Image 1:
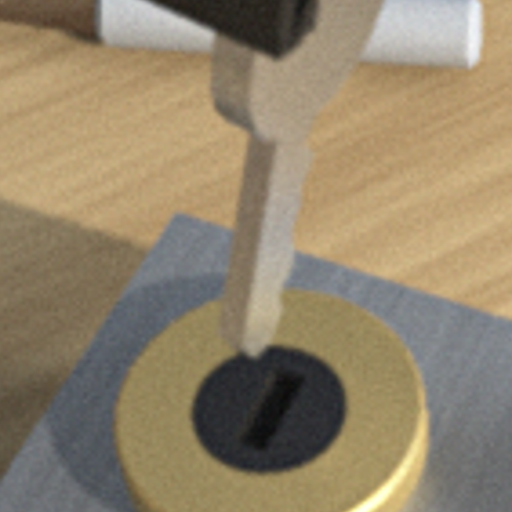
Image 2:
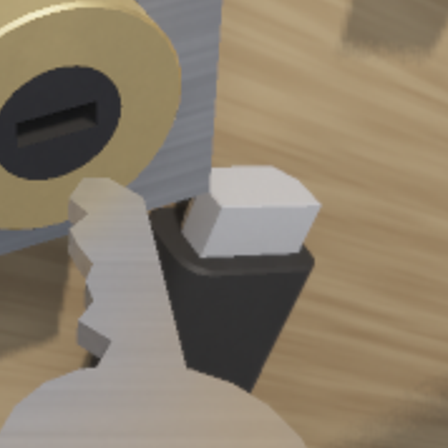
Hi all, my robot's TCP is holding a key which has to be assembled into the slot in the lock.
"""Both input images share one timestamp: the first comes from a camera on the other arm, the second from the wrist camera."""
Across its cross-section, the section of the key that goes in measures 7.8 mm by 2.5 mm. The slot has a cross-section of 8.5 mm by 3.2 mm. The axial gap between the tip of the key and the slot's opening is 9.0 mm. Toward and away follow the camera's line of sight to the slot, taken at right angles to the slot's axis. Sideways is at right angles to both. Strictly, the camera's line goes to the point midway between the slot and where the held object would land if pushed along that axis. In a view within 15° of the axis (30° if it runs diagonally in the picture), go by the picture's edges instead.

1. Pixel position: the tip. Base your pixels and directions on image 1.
[249, 345]

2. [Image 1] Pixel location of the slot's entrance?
[269, 408]

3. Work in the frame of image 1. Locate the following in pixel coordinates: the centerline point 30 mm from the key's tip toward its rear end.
[299, 52]

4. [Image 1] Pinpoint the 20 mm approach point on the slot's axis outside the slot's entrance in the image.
[247, 271]

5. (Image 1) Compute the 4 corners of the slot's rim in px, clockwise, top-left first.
[274, 366], [306, 377], [264, 452], [231, 440]

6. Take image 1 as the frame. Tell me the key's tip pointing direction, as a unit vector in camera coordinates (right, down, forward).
[-0.23, 0.78, 0.59]

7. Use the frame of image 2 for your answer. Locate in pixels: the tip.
[95, 188]

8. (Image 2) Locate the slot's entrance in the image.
[57, 124]

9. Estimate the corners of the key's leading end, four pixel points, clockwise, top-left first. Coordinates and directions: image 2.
[83, 178], [108, 178], [106, 199], [81, 199]

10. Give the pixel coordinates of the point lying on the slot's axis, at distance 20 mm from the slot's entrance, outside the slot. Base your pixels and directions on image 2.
[151, 259]

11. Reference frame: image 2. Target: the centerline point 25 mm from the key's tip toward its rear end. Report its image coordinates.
[134, 390]

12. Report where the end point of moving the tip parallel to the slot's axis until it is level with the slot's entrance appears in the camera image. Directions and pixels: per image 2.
[56, 132]

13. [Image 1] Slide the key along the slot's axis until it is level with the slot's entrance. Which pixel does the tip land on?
[259, 404]

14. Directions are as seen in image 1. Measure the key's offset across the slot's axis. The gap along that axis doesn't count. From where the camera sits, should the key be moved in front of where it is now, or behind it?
in front

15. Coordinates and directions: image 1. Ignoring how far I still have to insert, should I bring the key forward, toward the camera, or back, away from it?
I should bring it forward.

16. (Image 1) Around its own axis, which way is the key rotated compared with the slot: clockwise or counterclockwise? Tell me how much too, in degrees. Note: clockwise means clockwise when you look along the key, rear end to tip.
clockwise, 5 deg

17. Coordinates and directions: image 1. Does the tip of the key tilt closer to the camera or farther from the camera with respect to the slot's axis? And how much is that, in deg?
closer, 12 deg

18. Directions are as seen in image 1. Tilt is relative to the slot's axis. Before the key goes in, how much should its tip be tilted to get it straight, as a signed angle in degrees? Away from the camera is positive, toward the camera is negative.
+12°

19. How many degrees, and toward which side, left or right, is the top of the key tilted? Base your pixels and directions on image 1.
15 degrees, right

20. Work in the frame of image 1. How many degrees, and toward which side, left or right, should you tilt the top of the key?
15 degrees, left

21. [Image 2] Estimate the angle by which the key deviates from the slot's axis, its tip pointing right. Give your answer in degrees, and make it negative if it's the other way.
14

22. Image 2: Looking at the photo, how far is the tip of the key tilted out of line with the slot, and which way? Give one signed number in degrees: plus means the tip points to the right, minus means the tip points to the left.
14°

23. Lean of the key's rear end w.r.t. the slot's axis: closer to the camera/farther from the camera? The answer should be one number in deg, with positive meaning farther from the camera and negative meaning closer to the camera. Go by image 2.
-13

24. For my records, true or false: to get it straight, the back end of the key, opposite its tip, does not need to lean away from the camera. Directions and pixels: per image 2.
False
